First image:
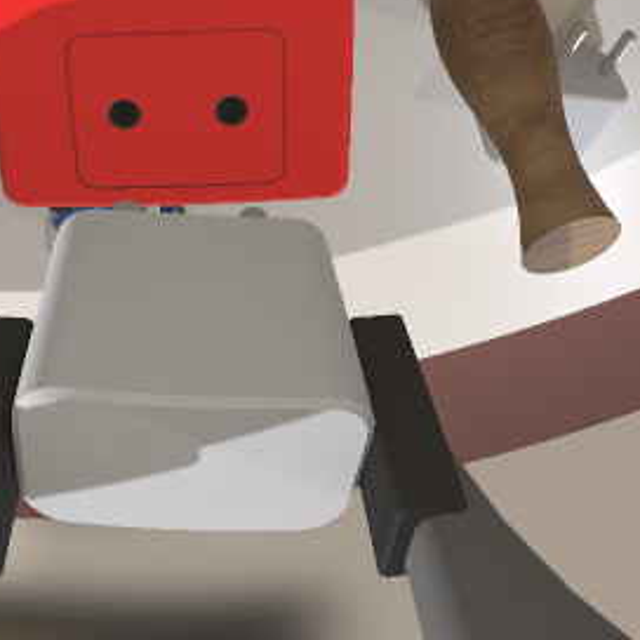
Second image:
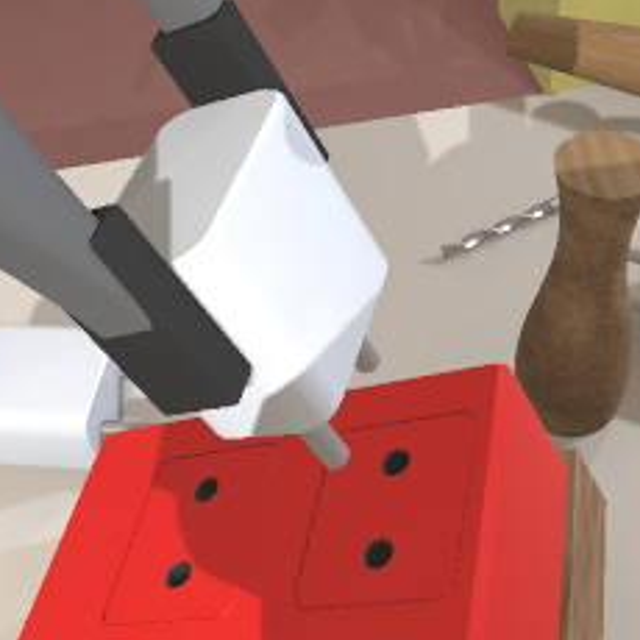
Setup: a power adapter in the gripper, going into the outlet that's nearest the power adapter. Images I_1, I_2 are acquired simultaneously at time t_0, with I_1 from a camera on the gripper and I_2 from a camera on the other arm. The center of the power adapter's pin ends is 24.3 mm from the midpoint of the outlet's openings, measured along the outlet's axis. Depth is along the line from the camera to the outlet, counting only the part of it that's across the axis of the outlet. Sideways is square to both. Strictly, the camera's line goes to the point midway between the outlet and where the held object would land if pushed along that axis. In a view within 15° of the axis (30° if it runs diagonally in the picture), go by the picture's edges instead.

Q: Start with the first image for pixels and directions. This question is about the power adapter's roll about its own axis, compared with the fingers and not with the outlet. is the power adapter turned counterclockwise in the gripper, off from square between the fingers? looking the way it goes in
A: no
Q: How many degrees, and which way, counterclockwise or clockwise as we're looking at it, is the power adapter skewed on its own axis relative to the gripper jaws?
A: 3.7 degrees clockwise
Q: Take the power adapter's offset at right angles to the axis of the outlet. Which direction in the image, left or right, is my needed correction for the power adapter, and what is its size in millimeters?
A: Left, 2.2 mm
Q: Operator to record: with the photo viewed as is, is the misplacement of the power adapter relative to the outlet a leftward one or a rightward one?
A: Rightward
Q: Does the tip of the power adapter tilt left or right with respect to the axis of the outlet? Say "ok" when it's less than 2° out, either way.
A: ok
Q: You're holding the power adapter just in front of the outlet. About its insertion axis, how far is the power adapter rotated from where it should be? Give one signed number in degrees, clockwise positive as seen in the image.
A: +5.8°
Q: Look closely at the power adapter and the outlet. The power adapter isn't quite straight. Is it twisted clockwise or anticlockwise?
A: clockwise
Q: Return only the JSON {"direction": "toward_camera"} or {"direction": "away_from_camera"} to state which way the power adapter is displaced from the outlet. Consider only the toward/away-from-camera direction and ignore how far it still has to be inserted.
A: {"direction": "away_from_camera"}
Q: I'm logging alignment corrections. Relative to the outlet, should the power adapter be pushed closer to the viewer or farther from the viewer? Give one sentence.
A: It should be pushed closer to the viewer.
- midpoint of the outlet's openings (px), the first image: (177, 113)
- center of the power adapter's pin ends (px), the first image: (190, 213)
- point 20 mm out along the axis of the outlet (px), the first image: (176, 168)
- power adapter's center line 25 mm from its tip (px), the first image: (190, 318)
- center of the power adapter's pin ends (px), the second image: (355, 410)
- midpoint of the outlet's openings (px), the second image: (386, 506)
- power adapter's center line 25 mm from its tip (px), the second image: (277, 308)
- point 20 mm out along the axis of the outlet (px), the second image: (334, 440)
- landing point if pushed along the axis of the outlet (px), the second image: (417, 493)
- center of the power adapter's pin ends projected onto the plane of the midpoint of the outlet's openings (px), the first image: (189, 141)
